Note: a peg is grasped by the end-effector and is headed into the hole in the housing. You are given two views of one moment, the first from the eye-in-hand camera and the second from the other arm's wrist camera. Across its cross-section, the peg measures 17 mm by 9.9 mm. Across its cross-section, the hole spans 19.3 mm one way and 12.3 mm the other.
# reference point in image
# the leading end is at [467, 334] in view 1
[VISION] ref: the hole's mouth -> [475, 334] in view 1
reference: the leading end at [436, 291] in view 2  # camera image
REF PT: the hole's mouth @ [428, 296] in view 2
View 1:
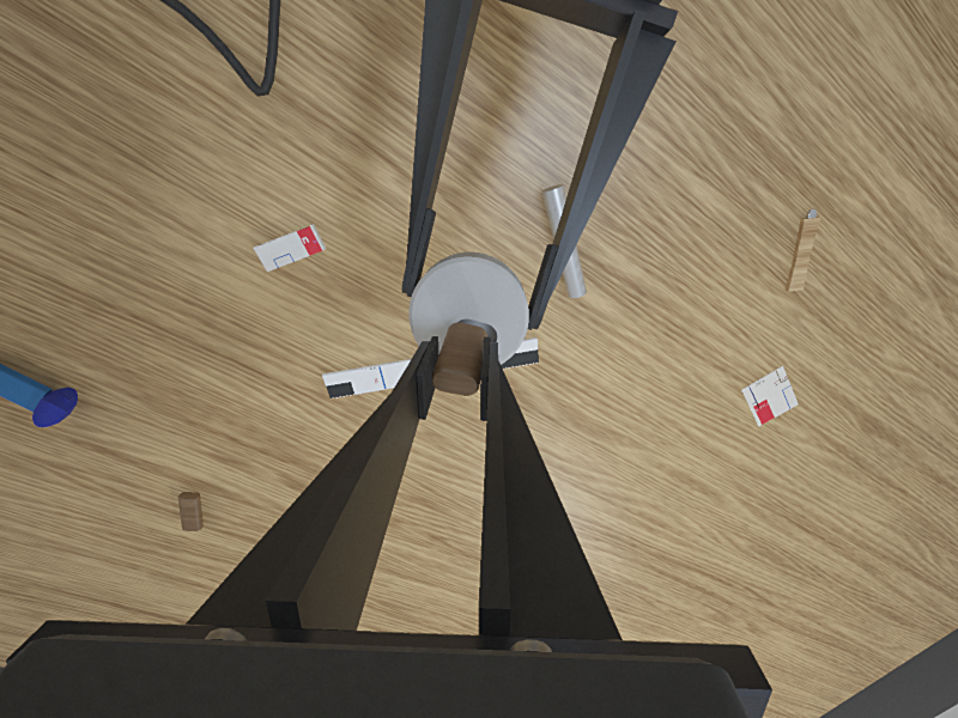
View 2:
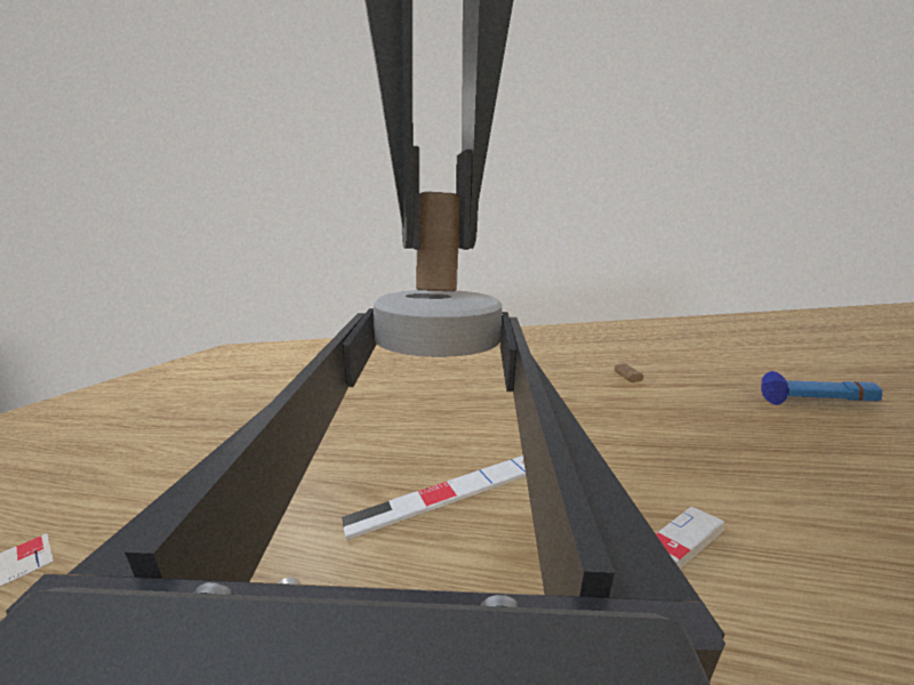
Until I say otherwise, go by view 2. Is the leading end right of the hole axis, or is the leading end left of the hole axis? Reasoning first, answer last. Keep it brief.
Leading end at [436, 291], hole at [428, 296]
Gap along the axis ≈ 2.2 mm
Pushed straight in, it lands at [436, 296]
Its miss has a component of 7.8 px right
Scale that way ≈ 2.44 px/mm
Offset = 7.8 / 2.44 = 3.2 mm
Answer: right
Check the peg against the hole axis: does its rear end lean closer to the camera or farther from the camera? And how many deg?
farther, 9°
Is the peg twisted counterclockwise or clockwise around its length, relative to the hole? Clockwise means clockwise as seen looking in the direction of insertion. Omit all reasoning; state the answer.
counterclockwise
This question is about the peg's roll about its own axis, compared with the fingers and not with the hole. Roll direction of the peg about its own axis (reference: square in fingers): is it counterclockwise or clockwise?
clockwise
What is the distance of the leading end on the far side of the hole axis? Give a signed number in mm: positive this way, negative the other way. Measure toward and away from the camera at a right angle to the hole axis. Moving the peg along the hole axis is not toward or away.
-0.5
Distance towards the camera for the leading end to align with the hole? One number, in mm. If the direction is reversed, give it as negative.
-0.5
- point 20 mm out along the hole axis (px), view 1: [472, 351]
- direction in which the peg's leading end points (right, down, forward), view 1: [0.09, -0.49, 0.86]
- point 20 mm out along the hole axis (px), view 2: [428, 246]
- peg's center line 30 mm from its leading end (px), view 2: [438, 215]
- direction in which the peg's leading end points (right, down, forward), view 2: [-0.04, 0.99, 0.12]
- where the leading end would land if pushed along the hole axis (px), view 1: [467, 332]
